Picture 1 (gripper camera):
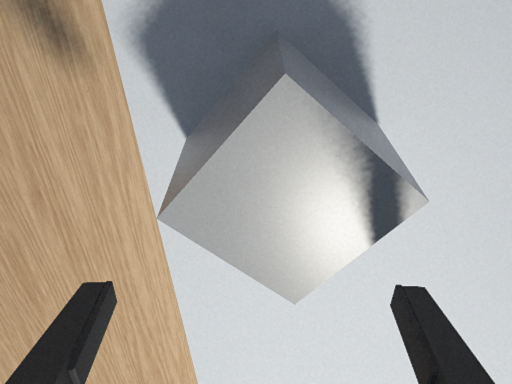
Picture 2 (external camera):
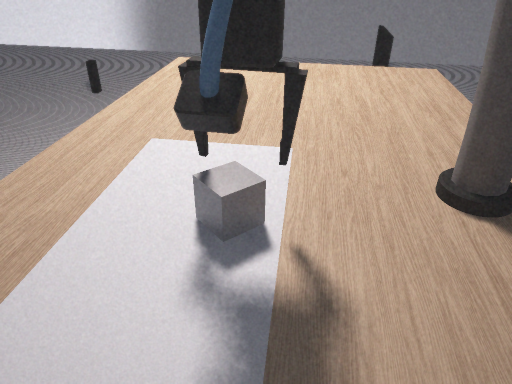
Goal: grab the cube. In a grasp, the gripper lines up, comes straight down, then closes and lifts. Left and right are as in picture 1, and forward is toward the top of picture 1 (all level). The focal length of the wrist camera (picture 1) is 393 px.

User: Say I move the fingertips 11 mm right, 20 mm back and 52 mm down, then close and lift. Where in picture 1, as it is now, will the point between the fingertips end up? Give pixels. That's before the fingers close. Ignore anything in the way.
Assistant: (280, 234)

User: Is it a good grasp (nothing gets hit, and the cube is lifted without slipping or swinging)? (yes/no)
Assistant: no
